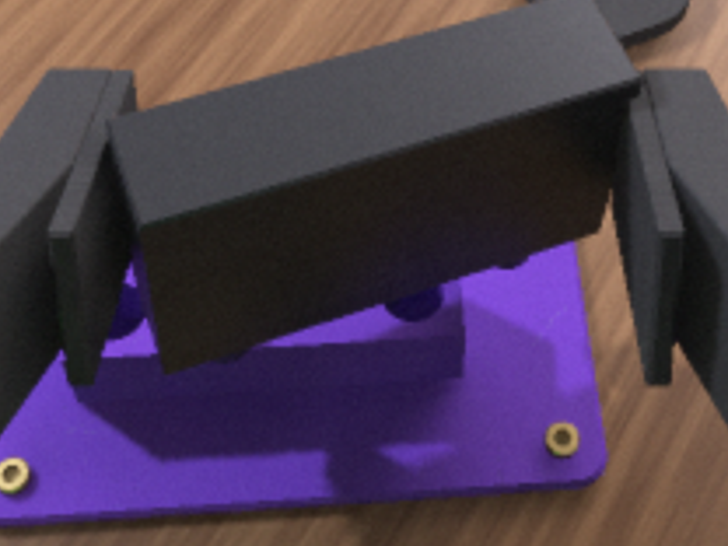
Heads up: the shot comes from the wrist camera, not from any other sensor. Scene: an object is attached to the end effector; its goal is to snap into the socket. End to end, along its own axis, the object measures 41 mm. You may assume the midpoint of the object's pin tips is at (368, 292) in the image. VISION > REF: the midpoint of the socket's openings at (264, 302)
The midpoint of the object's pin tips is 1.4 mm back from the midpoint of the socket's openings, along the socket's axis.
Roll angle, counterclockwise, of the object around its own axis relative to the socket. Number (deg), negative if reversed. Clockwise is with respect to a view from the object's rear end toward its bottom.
18
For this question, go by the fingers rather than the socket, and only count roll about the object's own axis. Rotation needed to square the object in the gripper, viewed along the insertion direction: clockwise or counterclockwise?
Clockwise
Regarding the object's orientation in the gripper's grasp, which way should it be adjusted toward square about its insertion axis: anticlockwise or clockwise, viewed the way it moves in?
Clockwise
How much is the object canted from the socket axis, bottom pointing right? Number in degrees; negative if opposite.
-3
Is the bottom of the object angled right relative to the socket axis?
No
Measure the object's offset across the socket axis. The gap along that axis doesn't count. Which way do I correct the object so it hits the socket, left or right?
left
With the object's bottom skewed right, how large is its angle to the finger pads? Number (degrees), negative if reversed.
-4
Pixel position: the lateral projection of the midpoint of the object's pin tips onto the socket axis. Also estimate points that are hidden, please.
(263, 296)
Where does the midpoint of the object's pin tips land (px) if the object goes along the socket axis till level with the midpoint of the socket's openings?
(368, 298)
